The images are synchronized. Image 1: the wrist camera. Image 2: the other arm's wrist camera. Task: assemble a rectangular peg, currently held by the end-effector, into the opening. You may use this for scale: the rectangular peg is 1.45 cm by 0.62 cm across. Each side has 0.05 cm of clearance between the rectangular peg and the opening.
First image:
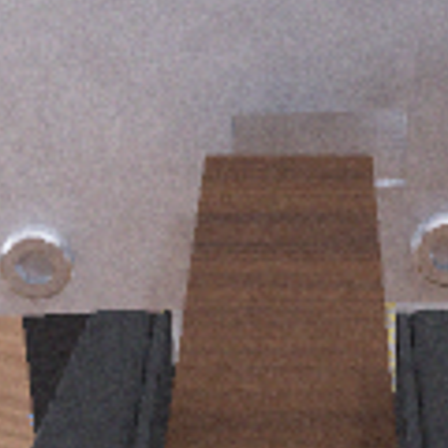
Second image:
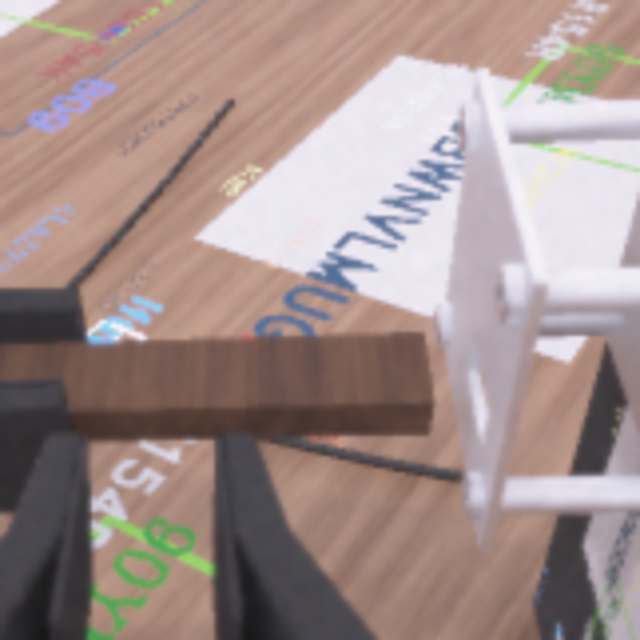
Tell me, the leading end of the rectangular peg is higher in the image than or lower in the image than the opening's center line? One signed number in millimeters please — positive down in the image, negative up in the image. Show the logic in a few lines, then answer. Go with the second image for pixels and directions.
Tip at (427, 382), opening at (477, 387)
Gap along the axis ≈ 6.4 mm
Pushed straight in, it lands at (474, 381)
Its miss has a component of 5.8 px up in the image
Scale that way ≈ 7.25 px/mm
Offset = 5.8 / 7.25 = 0.8 mm
Answer: -0.8
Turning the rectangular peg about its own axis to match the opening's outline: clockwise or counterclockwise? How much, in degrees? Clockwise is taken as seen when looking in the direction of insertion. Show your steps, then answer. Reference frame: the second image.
Across its tip, its midline runs from (425, 398) to (430, 366)
Matched to the opening, that would run from (425, 399) to (430, 365)
So it's rolled about 2° clockwise
Answer: 2 deg counterclockwise
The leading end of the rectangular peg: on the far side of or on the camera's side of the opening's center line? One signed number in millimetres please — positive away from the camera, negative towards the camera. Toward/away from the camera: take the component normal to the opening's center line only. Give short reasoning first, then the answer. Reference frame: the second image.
The second image: tip at (427, 382), opening at (477, 387)
The first image: tip at (288, 188), opening at (318, 150)
Let g be the gap along the axis, d the offset away from the second image's camera, and s the offset downward in the second image
s ≈ -0.8 mm
In the second image it looks 6.8 mm out along the axis: 0.98 g + 0.18 d = 6.8
In the first image it looks -2.7 mm across the axis (right is positive): -0.74 d + 0.67 s = -2.7
Solving: g = 6.4 mm, d = 2.9 mm
Answer: +2.9
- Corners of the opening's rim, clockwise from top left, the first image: (231, 115), (404, 109), (405, 185), (235, 190)
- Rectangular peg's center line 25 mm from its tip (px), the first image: (286, 296)
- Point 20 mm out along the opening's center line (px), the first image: (319, 227)
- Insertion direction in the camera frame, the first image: [0.00, -0.46, 0.89]
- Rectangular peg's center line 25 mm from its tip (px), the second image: (251, 387)
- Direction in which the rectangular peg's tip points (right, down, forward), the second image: [0.99, -0.01, -0.10]
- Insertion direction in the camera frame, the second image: [0.99, -0.01, -0.10]
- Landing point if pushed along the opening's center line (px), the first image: (289, 165)
